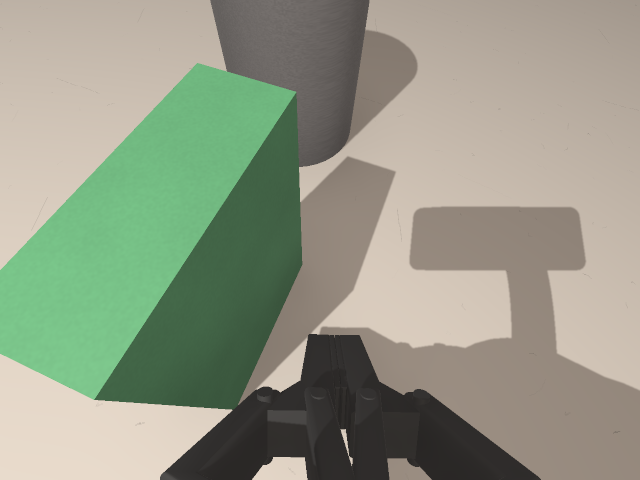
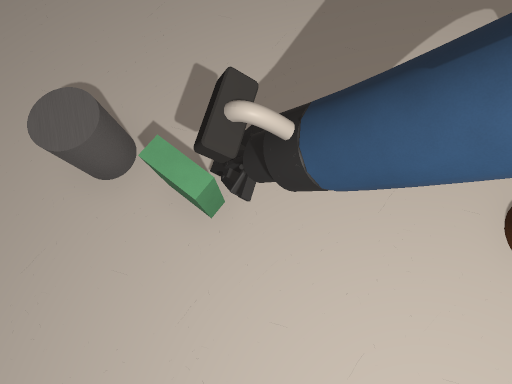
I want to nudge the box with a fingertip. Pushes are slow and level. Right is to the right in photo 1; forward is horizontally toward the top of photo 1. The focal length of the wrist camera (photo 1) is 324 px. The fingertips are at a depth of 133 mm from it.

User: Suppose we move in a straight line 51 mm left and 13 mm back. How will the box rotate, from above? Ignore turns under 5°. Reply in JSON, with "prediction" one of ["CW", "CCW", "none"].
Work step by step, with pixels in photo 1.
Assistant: The push goes from (333, 351) to (202, 386).
In photo 1, it goes mostly left.
The center of mass is at (221, 278). Projected to the push's height, it's at (243, 314).
The push's line passes below the center of mass.
Pushing left, below the center of mass, turns it clockwise.
Answer: {"prediction": "CW"}

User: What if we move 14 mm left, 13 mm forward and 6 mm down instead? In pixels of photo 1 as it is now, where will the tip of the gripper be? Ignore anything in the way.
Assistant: (300, 323)

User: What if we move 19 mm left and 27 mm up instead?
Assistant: (282, 337)

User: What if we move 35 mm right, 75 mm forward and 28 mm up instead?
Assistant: (411, 166)
